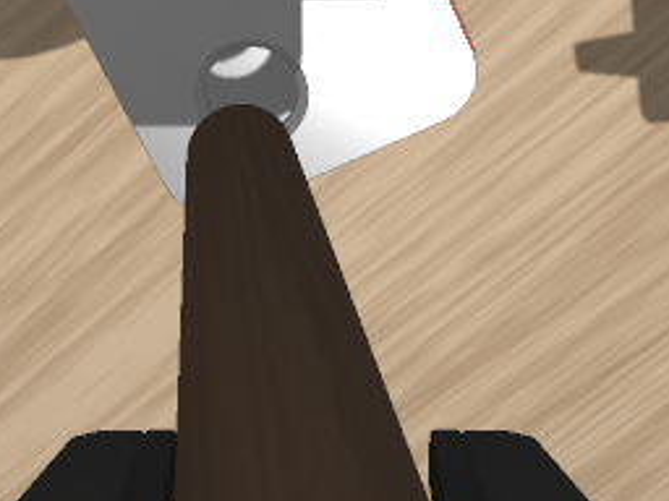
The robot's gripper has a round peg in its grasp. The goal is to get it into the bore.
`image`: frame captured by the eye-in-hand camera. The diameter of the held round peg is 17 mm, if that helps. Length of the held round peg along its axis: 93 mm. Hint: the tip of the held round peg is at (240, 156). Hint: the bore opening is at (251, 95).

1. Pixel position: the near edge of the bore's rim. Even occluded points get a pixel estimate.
(258, 50)

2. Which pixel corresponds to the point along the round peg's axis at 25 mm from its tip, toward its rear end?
(249, 213)

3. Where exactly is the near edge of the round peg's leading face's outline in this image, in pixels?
(248, 104)

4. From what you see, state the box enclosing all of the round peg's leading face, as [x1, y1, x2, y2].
[186, 104, 293, 208]

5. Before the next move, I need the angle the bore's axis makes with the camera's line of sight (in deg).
19.8

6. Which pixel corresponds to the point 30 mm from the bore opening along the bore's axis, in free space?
(240, 160)

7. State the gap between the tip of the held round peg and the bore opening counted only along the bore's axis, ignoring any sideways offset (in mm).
28.6

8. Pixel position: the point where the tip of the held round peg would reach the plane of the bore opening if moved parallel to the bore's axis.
(250, 95)

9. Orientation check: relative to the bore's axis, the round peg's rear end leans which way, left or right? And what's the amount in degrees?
5.6° right

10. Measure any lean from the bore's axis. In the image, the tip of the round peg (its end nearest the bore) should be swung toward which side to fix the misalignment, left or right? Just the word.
right

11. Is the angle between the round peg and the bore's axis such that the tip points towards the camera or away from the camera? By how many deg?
7.4° away

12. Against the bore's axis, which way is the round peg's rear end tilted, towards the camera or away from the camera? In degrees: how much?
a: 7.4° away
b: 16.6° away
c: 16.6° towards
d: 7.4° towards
d

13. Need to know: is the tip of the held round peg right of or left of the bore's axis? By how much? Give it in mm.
0.1 mm left

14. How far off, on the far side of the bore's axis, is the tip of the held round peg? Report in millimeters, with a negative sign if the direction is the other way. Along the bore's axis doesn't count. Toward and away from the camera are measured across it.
0.0
